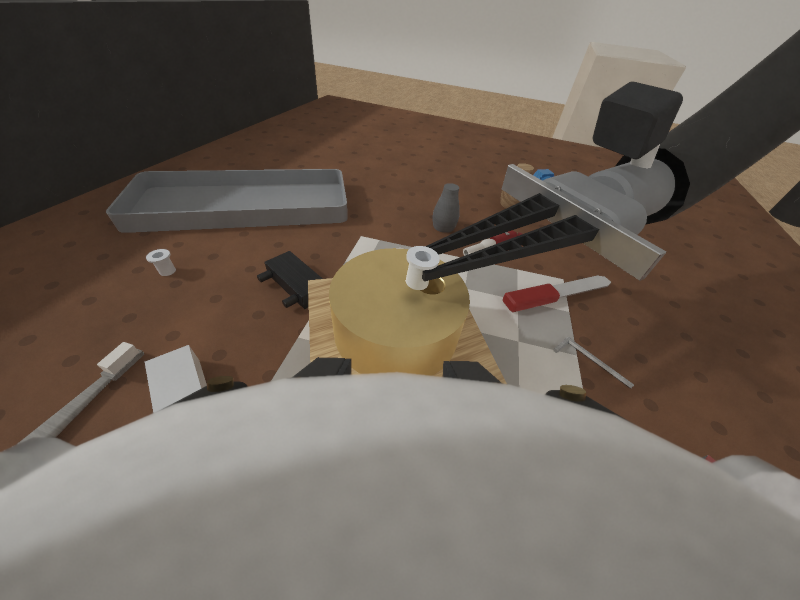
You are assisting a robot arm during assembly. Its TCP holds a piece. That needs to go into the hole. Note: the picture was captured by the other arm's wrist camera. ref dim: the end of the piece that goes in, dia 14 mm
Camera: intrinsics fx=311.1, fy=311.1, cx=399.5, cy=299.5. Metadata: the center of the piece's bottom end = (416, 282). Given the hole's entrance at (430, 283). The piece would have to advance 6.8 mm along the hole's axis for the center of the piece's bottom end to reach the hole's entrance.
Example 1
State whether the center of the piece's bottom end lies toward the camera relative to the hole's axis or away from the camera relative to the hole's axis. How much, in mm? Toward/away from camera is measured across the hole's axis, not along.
toward, 8 mm
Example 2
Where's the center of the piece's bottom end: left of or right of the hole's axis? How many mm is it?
left, 9 mm
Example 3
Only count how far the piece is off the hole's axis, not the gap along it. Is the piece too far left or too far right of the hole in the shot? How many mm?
Left, 9 mm
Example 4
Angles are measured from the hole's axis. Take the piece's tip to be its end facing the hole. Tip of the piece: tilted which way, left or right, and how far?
4° to the left
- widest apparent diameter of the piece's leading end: 23 px
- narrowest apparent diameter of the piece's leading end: 15 px
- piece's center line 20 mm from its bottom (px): (423, 256)
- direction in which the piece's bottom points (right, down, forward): [-0.14, 0.68, 0.72]
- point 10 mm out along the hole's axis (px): (432, 272)
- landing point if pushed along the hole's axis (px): (415, 289)
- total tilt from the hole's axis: 4°
